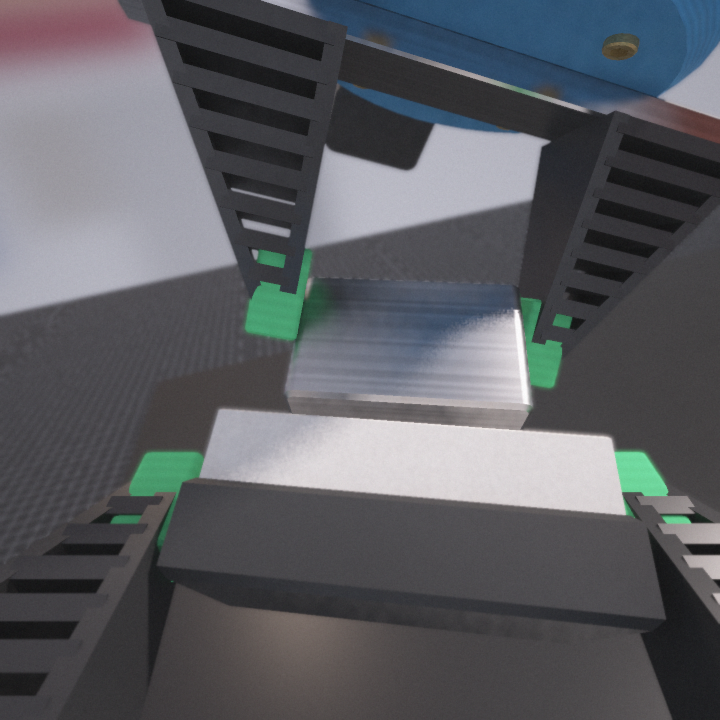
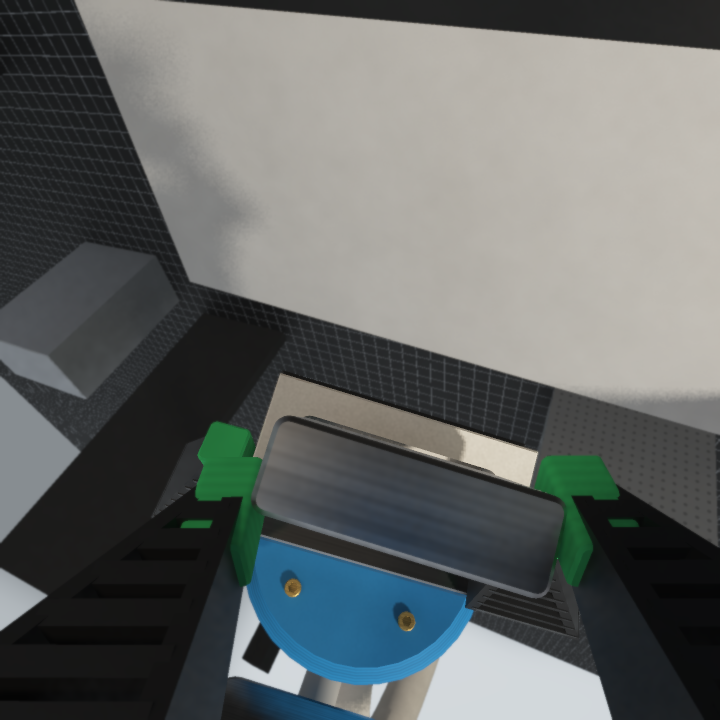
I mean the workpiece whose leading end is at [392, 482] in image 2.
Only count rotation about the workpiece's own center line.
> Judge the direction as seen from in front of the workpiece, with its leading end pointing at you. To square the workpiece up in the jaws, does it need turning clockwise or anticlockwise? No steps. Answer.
Clockwise
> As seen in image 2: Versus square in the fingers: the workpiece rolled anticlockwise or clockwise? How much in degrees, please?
Clockwise, 17.1°
